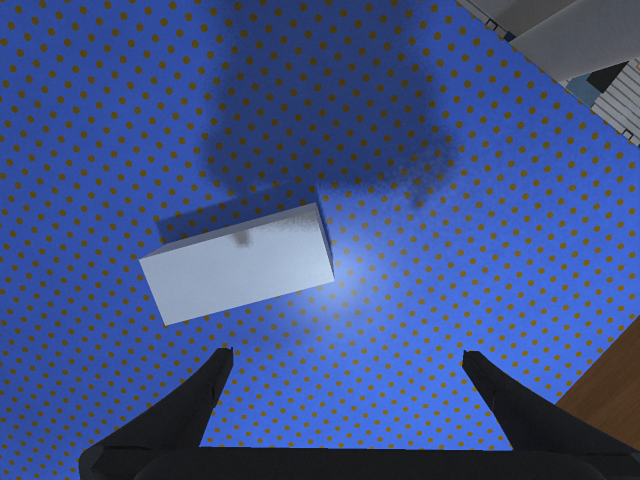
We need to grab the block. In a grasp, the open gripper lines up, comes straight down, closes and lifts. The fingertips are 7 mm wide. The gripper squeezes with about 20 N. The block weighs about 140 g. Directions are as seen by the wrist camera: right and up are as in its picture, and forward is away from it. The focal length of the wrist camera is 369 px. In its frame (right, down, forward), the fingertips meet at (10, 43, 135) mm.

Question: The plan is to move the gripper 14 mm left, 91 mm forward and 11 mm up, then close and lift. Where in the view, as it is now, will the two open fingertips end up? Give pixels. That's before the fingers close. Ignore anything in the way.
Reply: (244, 292) and (382, 293)

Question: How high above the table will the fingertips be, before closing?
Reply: 18 mm

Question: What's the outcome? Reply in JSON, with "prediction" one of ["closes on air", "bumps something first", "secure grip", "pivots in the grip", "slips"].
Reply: {"prediction": "bumps something first"}

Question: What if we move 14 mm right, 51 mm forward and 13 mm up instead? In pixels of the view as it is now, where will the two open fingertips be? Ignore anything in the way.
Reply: (285, 297) and (451, 299)

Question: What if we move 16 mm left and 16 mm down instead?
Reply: (190, 400) and (420, 403)

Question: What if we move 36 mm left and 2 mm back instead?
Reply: (133, 357) and (364, 359)

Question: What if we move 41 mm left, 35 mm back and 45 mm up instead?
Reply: (53, 230) and (361, 233)

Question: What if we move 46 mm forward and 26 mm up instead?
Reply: (255, 272) and (426, 274)

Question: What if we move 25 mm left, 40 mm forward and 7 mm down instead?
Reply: (199, 343) and (376, 345)

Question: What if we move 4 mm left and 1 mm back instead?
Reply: (220, 356) and (451, 359)

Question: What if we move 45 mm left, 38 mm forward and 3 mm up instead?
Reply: (156, 322) and (335, 324)
